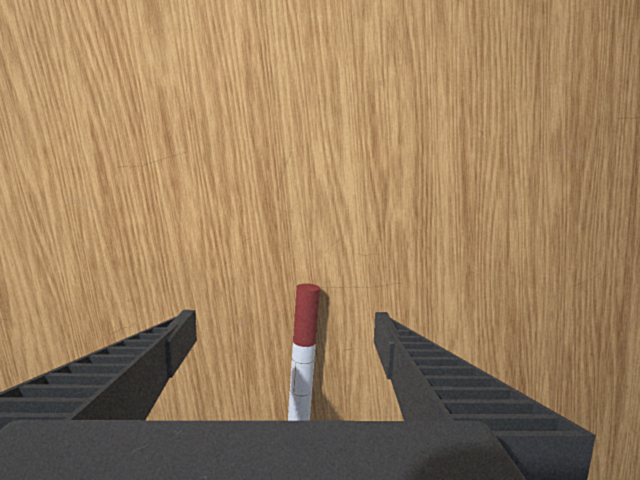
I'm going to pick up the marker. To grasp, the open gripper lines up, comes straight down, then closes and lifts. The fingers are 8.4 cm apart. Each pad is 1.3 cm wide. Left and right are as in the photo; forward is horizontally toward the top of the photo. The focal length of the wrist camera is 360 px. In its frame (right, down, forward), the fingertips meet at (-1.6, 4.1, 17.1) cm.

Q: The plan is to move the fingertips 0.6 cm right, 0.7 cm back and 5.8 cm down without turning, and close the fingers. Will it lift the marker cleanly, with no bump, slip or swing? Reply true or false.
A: false

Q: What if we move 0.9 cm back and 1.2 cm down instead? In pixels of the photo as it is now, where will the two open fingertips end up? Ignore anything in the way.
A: (205, 331) and (369, 333)

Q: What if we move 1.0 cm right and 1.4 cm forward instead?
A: (216, 296) and (396, 298)

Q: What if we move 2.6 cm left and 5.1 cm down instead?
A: (180, 290) and (318, 292)

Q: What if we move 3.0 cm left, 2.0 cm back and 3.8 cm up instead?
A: (87, 420) and (310, 420)

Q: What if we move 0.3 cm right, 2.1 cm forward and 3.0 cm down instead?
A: (216, 264) and (370, 267)

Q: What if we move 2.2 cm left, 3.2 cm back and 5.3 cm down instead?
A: (190, 337) and (323, 338)
